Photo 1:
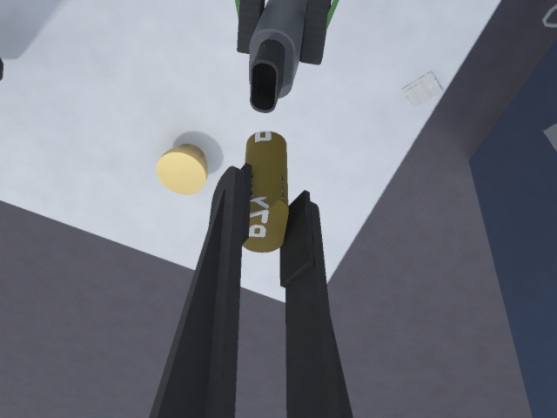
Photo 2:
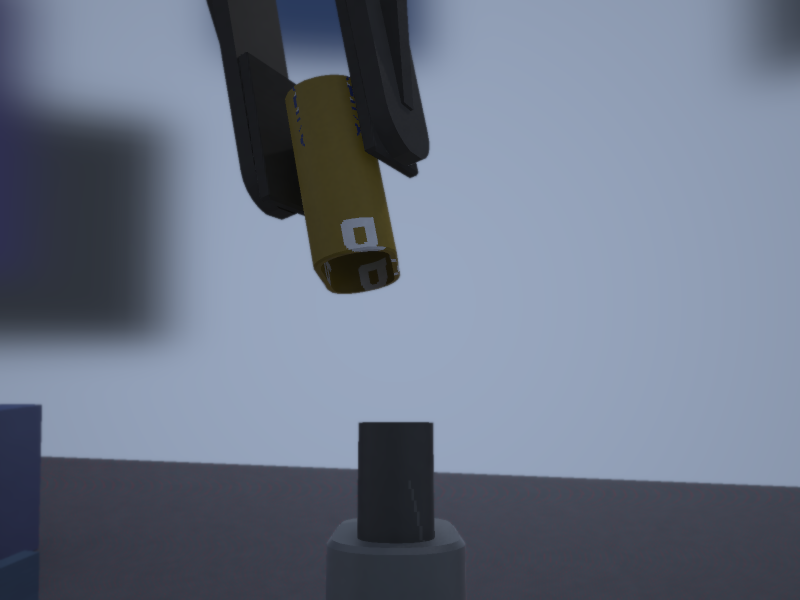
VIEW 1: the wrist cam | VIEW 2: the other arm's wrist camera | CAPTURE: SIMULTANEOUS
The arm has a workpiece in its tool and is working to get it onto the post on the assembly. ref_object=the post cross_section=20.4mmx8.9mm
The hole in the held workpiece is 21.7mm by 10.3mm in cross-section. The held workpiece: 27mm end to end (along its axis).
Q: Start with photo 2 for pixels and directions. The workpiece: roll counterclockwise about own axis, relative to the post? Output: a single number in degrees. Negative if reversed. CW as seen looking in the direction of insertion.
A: -3
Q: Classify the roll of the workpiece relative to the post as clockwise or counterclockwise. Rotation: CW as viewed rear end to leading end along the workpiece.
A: Clockwise
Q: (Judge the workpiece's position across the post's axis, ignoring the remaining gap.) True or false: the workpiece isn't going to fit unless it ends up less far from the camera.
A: True
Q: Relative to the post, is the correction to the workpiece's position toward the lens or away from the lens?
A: Toward the lens
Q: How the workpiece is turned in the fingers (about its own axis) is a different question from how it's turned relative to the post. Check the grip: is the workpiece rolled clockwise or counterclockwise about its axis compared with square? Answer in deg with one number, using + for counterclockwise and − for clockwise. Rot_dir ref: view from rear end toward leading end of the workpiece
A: +27
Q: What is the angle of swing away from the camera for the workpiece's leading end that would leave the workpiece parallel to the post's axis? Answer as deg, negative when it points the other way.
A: +1
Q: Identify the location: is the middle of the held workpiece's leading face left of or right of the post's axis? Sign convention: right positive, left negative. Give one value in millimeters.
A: -5.2
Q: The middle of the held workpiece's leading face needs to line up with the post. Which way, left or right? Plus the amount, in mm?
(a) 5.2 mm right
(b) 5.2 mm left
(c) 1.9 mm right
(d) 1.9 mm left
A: a
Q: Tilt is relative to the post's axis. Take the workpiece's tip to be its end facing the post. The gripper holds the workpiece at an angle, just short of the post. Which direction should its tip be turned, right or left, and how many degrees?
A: Left, 11 degrees
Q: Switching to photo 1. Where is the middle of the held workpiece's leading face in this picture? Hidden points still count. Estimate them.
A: (264, 160)
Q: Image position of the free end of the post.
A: (263, 87)
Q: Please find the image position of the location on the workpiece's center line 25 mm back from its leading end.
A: (263, 220)
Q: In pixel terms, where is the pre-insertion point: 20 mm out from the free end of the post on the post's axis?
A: (250, 124)
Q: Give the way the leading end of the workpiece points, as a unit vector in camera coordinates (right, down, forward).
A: [-0.01, -0.74, 0.68]
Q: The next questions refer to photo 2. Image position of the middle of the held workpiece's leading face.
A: (360, 274)
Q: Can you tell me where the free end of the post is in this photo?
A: (395, 423)
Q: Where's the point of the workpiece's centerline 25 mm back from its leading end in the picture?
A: (333, 129)
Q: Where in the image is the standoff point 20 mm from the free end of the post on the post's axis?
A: (395, 274)
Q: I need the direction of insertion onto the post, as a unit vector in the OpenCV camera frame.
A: [0.00, 0.98, -0.22]
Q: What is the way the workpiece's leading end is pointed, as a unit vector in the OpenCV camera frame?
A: [0.19, 0.96, -0.22]
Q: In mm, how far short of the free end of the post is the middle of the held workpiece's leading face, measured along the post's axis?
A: 22.9 mm
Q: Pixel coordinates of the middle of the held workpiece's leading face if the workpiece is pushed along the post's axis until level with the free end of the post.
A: (358, 425)
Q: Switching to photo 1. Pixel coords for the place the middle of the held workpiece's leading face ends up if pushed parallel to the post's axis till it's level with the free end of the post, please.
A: (278, 116)
